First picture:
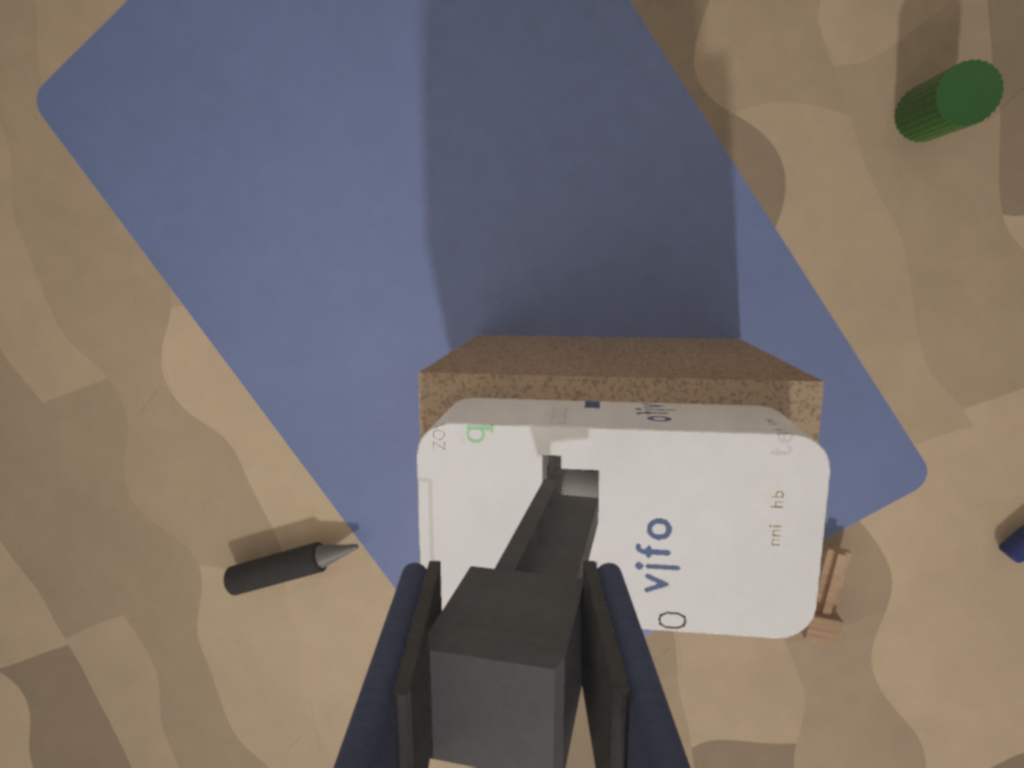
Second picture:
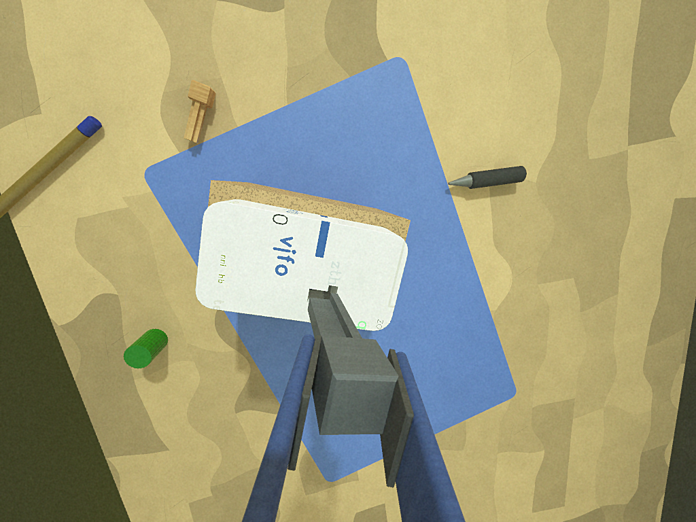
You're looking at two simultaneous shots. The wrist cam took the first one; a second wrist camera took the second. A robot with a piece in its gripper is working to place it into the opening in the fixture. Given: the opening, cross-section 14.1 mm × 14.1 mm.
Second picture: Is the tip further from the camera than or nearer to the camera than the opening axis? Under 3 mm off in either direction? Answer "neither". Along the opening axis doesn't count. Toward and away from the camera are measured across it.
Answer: neither
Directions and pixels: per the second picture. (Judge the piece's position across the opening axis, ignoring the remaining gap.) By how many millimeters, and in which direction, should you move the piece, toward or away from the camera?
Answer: 1.3 mm away from the camera
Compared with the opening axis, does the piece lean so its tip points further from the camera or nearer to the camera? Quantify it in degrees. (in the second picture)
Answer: nearer, 1°
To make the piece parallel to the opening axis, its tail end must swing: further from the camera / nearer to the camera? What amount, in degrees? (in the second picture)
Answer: nearer, 1°
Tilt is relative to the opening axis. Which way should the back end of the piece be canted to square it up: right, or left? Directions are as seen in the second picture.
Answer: It should be canted left.
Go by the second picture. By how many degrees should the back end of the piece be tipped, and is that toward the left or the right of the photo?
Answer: 6°, toward the left.
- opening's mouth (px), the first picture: (570, 483)
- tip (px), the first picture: (571, 506)
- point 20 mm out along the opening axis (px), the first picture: (567, 515)
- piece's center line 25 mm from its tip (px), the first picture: (552, 557)
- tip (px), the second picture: (321, 304)
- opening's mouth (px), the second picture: (321, 297)
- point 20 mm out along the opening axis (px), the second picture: (323, 313)
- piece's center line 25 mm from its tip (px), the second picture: (331, 329)
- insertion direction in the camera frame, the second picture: [-0.12, -0.22, 0.97]
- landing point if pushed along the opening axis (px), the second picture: (321, 295)
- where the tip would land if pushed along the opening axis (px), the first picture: (572, 487)
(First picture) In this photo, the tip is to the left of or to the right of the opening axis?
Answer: right
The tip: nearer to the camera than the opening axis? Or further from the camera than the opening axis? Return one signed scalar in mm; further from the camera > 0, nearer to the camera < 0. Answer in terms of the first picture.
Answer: 1.1
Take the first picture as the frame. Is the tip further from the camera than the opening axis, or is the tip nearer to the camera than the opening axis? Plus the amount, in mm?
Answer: further, 1.1 mm
